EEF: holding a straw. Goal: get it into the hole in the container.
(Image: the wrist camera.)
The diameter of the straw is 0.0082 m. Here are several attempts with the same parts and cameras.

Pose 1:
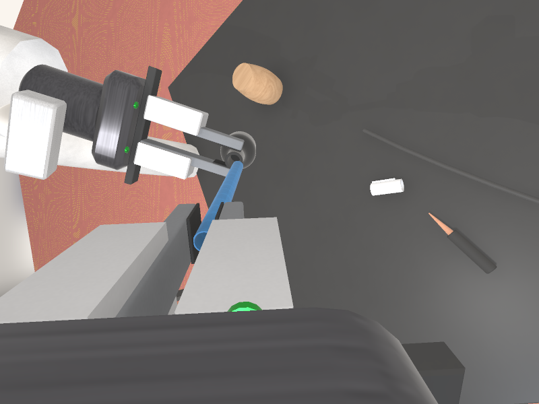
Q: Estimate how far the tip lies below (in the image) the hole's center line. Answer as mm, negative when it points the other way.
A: 2

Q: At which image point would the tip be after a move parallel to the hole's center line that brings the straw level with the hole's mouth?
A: (238, 163)

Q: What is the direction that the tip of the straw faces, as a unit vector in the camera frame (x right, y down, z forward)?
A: [-0.01, -0.31, 0.95]

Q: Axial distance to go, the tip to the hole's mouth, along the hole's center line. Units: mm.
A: Hard to tell from nearly end-on: roughly 0 to 18 mm. A look from the side would settle it.

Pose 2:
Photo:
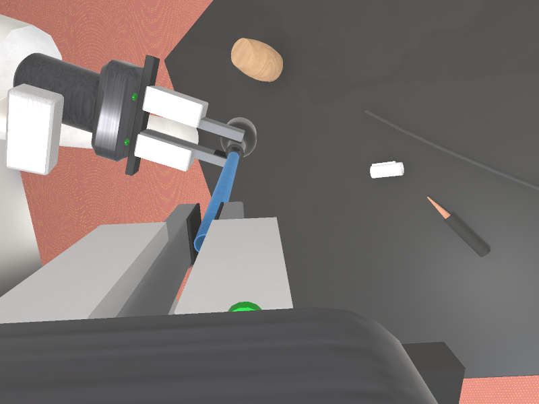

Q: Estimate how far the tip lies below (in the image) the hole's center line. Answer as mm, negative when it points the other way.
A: 0

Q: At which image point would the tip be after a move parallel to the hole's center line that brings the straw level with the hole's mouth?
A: (234, 153)

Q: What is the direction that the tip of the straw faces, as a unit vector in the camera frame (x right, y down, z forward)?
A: [-0.03, -0.37, 0.93]

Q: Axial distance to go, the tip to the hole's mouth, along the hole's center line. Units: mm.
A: Hard to tell from nearly end-on: roughly 0 to 19 mm. A look from the side would settle it.

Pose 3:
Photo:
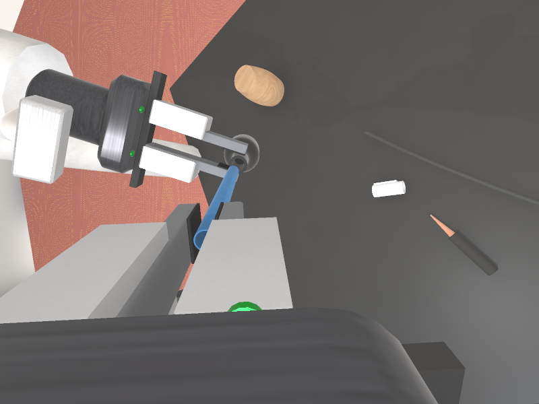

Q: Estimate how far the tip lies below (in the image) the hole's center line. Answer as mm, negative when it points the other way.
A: 3

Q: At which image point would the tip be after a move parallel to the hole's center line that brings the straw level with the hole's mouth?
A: (234, 168)

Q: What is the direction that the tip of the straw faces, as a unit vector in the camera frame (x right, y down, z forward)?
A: [-0.04, -0.28, 0.96]

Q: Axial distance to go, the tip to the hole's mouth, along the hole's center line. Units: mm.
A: Hard to tell from nearly end-on: roughly 0 to 18 mm. A look from the side would settle it.

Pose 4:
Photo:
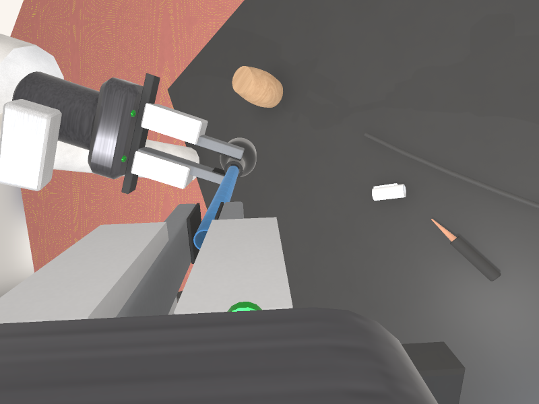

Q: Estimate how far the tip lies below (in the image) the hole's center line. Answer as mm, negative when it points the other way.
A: 0

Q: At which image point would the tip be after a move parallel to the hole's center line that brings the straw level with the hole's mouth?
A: (233, 170)

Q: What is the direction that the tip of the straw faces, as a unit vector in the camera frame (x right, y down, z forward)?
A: [-0.04, -0.28, 0.96]

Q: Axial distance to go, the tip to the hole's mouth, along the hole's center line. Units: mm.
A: Hard to tell from nearly end-on: roughly 0 to 9 mm. A look from the side would settle it.

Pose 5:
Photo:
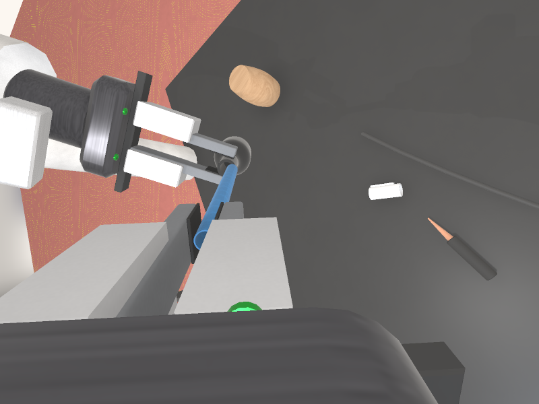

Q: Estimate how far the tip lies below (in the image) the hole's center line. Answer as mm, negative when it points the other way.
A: 0

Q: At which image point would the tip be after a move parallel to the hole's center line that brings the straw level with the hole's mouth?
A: (232, 168)

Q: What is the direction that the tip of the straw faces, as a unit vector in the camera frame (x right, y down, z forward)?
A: [-0.05, -0.29, 0.96]

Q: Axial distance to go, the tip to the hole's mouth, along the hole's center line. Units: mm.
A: Hard to tell from nearly end-on: roughly 0 to 9 mm. A look from the side would settle it.

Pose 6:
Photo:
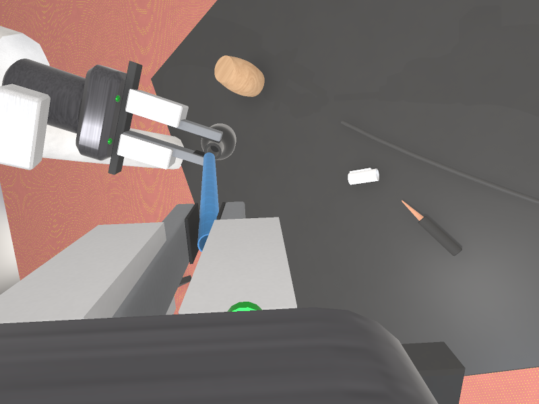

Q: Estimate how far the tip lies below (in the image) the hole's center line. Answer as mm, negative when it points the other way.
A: 0

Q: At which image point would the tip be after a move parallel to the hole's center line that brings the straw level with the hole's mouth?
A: (213, 151)

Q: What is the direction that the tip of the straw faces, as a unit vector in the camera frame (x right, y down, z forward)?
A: [-0.18, -0.36, 0.91]

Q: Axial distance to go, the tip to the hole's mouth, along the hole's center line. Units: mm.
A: Hard to tell from nearly end-on: roughly 10 to 37 mm. A look from the side would settle it.

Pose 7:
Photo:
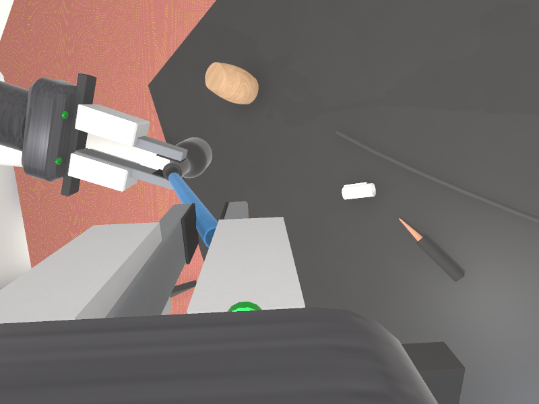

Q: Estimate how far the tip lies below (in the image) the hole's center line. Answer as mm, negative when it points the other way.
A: 2

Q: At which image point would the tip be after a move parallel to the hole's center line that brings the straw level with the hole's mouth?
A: (176, 175)

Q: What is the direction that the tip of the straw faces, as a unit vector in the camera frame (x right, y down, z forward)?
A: [-0.39, -0.23, 0.89]

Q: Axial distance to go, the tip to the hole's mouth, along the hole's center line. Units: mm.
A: 7 mm

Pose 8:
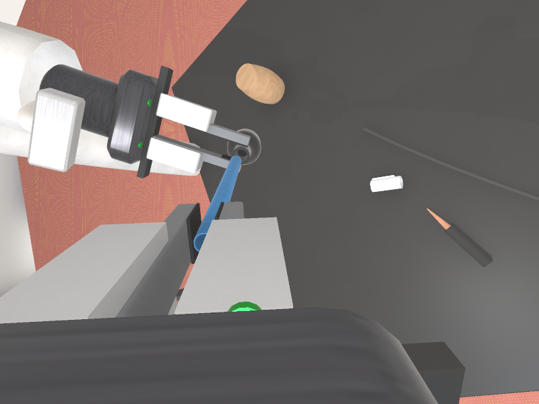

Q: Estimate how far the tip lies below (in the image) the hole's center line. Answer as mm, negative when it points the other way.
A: 0

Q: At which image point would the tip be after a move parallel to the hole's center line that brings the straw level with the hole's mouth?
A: (238, 156)

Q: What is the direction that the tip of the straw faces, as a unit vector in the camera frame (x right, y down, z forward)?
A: [-0.02, -0.35, 0.94]

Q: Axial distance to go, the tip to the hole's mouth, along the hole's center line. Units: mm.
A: Hard to tell from nearly end-on: roughly 6 to 32 mm. A look from the side would settle it.
